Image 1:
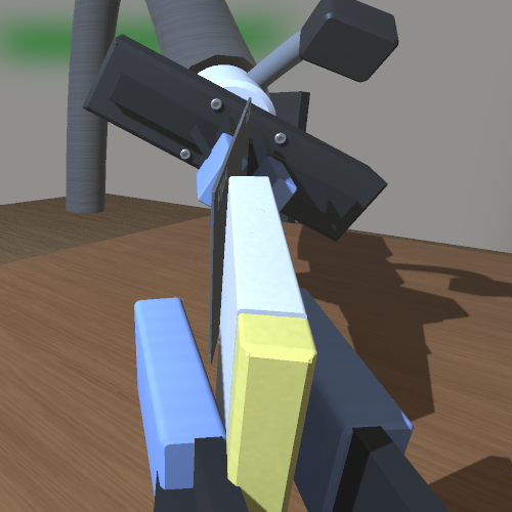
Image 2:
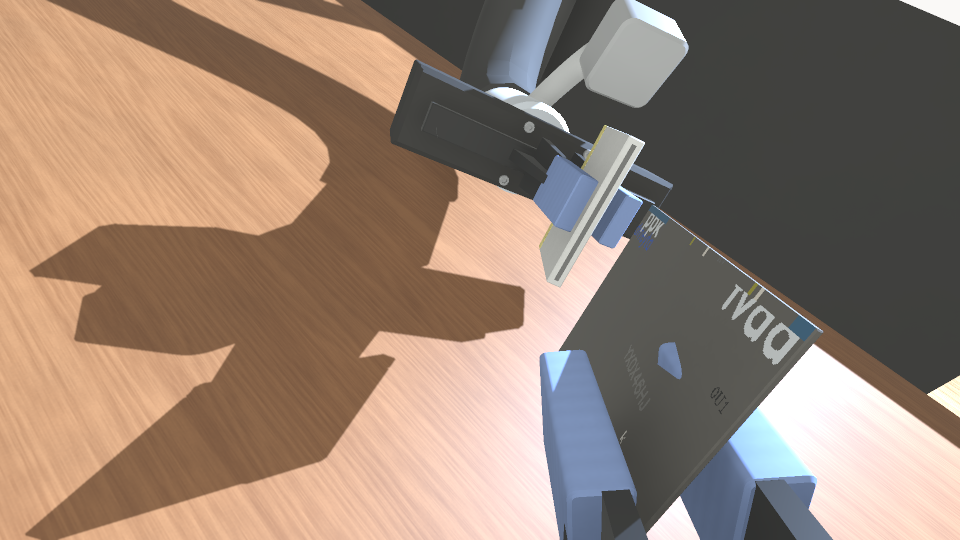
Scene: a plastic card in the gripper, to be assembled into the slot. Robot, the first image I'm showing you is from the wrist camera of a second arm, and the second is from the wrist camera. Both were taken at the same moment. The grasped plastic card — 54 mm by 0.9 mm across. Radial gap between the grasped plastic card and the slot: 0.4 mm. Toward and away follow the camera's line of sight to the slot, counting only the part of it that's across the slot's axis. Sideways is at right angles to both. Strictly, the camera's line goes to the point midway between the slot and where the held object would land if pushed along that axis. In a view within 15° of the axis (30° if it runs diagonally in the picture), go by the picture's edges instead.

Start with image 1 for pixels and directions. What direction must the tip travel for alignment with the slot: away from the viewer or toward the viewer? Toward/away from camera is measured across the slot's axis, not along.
Toward
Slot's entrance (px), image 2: (592, 217)
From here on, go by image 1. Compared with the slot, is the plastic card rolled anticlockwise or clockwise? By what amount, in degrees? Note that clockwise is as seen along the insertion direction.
1° clockwise
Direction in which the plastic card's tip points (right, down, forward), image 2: [0.16, -0.29, 0.94]
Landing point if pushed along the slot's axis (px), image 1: (209, 368)
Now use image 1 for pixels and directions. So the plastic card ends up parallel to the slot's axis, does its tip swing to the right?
Yes
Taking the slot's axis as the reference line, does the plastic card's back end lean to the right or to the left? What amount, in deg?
9° right
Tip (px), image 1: (211, 287)
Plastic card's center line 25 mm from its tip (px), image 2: (613, 314)
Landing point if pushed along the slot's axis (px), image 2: (586, 250)
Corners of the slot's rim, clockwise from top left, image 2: (631, 145), (635, 147), (558, 280), (554, 278)
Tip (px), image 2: (603, 282)
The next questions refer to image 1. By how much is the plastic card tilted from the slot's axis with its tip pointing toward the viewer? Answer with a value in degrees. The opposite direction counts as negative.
-2
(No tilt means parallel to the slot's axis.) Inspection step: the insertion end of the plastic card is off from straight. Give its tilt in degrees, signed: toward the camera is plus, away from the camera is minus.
-2°
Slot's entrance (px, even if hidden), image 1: (236, 324)
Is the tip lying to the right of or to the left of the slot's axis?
Left
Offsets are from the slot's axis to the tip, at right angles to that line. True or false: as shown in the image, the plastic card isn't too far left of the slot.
False
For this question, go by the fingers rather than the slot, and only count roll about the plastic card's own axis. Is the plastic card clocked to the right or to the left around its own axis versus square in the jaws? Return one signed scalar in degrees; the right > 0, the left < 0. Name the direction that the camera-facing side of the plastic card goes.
-32
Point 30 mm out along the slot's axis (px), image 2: (611, 245)
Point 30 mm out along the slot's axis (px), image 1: (232, 246)
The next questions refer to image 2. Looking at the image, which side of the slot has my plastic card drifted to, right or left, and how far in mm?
Left, 8 mm
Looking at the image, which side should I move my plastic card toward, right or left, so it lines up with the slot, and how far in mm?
Right, 8 mm
